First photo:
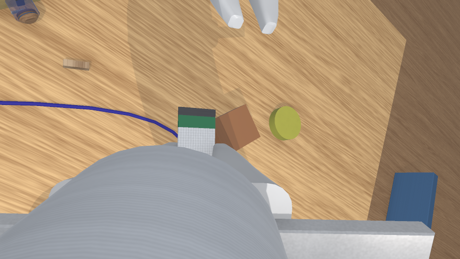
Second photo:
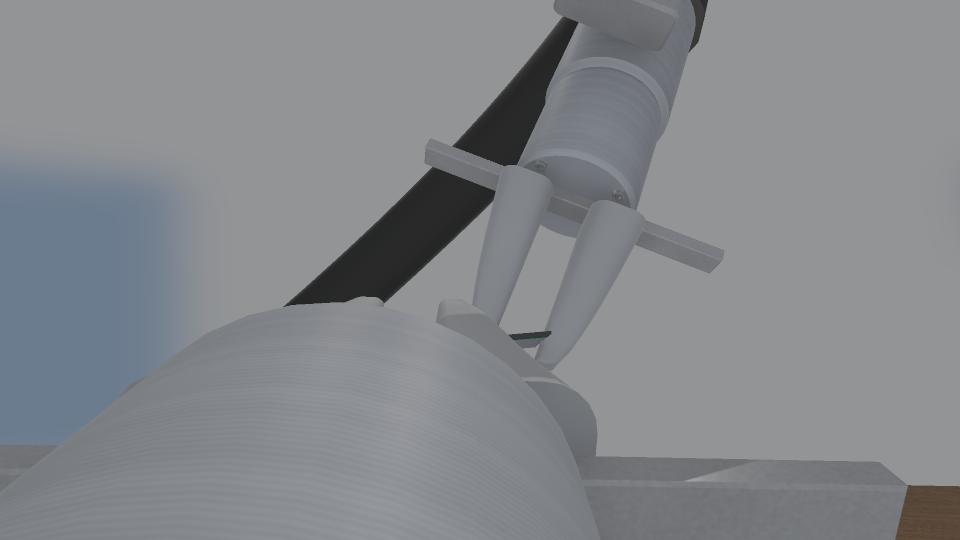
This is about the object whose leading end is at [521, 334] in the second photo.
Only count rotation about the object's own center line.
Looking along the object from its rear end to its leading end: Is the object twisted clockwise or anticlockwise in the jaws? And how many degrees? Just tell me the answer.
27° clockwise
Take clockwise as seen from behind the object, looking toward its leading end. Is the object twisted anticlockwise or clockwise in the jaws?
clockwise
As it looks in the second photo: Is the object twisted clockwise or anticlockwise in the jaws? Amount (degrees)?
27° anticlockwise
